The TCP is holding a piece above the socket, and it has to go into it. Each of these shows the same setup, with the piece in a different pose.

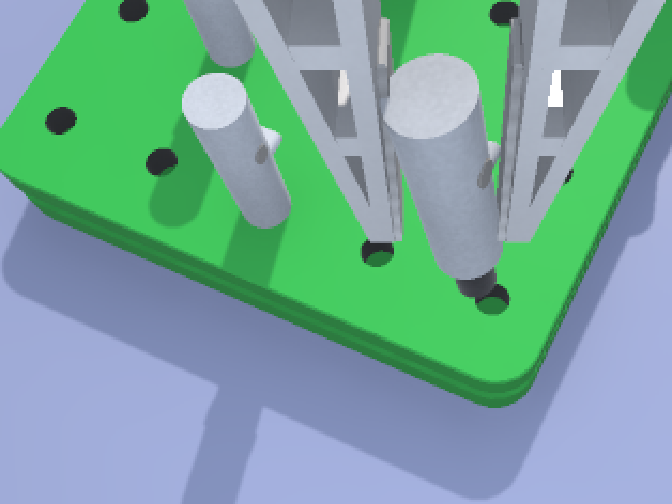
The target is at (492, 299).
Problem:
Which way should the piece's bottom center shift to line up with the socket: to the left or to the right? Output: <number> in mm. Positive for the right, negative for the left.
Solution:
2.8
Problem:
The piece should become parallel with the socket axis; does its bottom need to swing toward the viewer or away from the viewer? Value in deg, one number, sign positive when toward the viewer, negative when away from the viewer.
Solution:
-2
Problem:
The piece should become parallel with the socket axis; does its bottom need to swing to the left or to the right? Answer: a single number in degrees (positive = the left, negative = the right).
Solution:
8
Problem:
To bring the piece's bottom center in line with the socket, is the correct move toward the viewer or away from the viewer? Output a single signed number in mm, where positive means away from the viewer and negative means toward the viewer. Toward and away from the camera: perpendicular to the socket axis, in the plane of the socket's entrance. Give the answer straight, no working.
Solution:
8.9
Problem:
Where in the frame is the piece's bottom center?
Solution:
(476, 281)

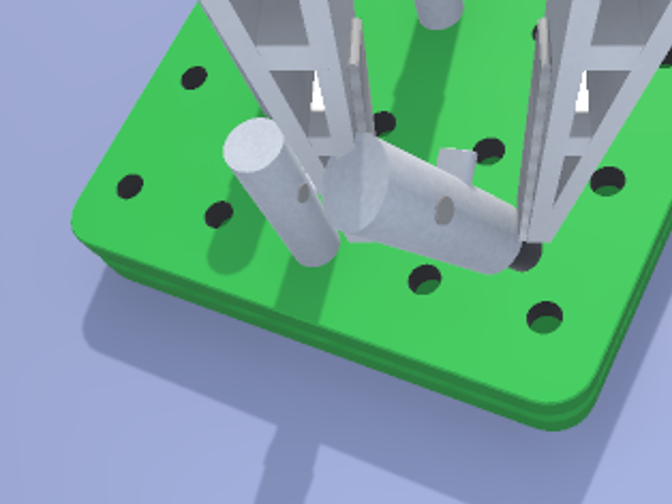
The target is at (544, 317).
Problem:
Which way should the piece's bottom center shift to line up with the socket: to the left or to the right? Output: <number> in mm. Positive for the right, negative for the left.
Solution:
1.7
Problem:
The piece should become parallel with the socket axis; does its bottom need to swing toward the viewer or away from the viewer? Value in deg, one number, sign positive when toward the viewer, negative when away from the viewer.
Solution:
16
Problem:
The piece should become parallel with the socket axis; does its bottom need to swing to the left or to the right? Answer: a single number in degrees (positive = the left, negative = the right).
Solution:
29
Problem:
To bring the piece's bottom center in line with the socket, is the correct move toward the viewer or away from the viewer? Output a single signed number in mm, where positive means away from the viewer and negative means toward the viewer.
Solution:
0.0
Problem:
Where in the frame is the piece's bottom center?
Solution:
(525, 251)

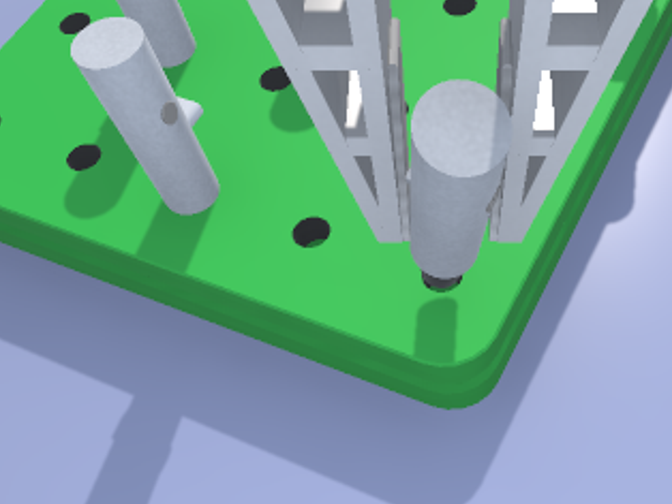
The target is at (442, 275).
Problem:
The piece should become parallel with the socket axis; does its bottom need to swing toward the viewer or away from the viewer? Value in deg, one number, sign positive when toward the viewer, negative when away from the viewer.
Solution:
18
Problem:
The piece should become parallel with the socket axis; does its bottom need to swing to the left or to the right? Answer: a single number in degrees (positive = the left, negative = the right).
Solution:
-7
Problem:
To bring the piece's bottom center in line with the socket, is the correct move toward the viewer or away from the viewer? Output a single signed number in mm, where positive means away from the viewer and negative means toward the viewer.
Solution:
1.6
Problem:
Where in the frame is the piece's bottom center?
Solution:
(440, 269)

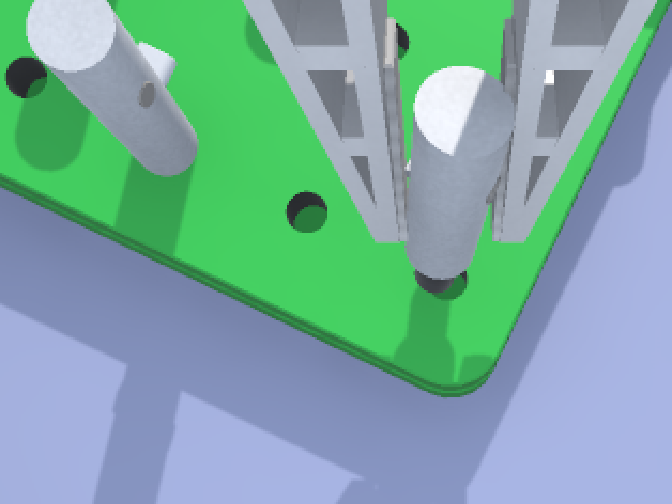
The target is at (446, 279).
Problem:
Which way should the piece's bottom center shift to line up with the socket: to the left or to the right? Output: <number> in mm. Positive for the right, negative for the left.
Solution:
1.9
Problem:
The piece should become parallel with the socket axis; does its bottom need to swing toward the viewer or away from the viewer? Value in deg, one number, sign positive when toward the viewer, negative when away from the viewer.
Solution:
-9
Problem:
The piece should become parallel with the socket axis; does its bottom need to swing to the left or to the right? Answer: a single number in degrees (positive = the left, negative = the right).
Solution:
-7
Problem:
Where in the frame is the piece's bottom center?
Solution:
(434, 275)

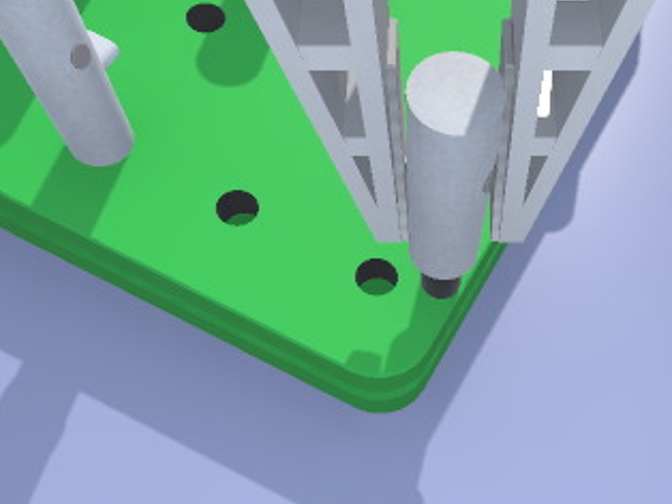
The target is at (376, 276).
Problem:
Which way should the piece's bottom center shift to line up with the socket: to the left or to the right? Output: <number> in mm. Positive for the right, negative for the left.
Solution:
-10.0
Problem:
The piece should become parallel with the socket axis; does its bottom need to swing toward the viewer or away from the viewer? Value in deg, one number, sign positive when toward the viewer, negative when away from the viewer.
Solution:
2
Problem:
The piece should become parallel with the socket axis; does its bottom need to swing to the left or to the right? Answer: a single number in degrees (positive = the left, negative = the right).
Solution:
1
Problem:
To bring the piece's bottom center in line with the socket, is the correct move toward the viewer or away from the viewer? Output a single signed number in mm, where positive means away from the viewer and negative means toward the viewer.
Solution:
0.4
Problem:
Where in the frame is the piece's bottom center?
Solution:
(440, 281)

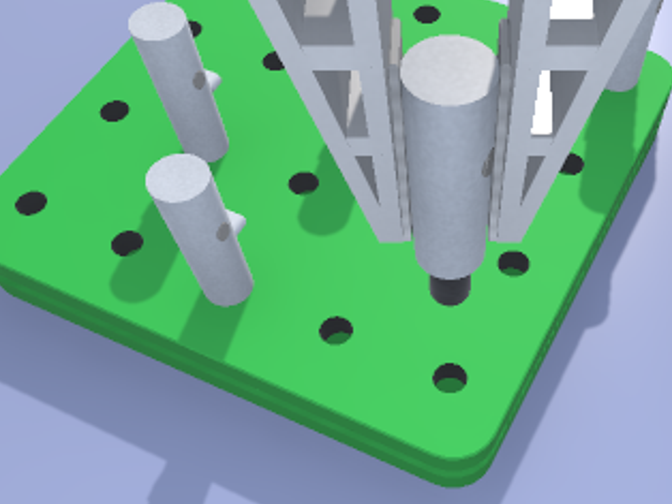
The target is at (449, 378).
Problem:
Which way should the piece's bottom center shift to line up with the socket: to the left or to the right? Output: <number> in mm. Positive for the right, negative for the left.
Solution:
0.0
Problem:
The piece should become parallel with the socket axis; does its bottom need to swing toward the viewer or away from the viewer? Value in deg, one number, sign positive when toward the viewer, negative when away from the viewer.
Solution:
0
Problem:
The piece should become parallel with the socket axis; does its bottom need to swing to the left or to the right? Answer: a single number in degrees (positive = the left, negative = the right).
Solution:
0
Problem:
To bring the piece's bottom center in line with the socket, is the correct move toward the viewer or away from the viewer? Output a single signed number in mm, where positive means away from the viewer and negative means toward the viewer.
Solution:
0.0
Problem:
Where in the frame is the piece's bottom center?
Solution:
(449, 290)

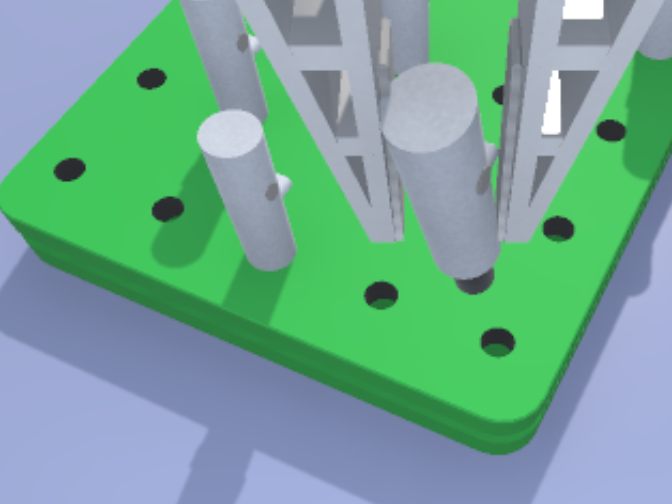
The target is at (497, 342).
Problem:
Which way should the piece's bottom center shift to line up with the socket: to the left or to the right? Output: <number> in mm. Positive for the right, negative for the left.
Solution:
4.8
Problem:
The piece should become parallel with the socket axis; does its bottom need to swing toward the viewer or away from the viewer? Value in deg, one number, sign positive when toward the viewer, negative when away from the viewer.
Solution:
12
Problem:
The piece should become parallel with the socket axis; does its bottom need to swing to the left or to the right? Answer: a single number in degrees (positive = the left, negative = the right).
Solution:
9
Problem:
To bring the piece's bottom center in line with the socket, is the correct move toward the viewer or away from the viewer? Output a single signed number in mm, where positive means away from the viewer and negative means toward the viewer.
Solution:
3.7
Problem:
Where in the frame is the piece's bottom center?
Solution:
(474, 276)

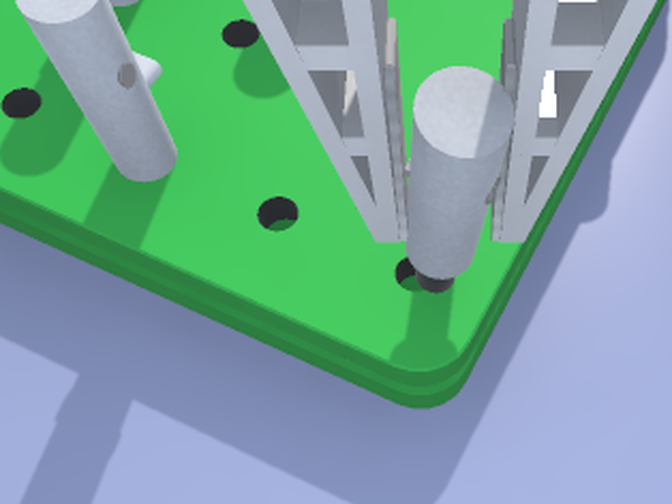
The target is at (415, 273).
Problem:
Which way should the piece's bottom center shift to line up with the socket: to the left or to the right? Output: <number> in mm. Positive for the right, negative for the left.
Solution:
-3.0
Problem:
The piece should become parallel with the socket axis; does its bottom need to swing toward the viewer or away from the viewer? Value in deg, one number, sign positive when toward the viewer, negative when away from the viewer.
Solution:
8
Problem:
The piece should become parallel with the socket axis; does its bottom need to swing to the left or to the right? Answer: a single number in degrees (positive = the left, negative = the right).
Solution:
-5
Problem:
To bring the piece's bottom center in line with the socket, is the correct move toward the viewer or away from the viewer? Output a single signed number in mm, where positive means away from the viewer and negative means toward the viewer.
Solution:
0.8
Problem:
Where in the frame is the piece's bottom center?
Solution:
(435, 275)
